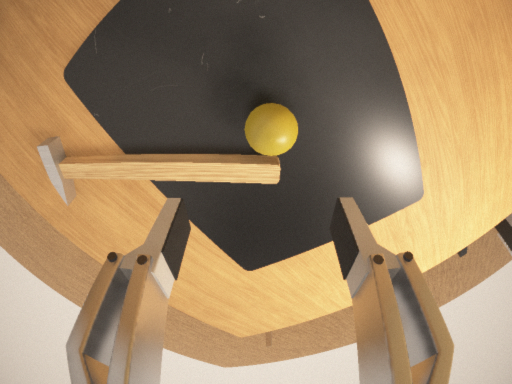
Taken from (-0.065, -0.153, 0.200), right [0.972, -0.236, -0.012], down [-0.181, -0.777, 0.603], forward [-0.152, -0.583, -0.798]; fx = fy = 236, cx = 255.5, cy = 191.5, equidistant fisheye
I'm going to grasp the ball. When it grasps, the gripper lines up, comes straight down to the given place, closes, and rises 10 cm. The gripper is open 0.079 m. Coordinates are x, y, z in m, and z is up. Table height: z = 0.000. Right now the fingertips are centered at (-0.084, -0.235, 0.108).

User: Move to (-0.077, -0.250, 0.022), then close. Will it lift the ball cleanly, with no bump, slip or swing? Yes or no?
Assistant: No

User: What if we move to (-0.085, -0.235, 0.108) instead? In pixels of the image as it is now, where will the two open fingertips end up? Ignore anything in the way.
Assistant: (185, 214) and (330, 214)

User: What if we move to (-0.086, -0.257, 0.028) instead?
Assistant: (218, 170) and (309, 170)

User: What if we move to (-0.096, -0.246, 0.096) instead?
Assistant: (183, 216) and (310, 217)

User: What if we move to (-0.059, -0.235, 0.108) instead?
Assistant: (230, 206) and (375, 204)

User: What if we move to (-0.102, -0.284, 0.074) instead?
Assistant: (202, 233) and (301, 233)

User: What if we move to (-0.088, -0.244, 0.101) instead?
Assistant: (190, 217) and (323, 217)

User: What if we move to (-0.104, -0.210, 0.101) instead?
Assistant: (142, 177) and (289, 175)
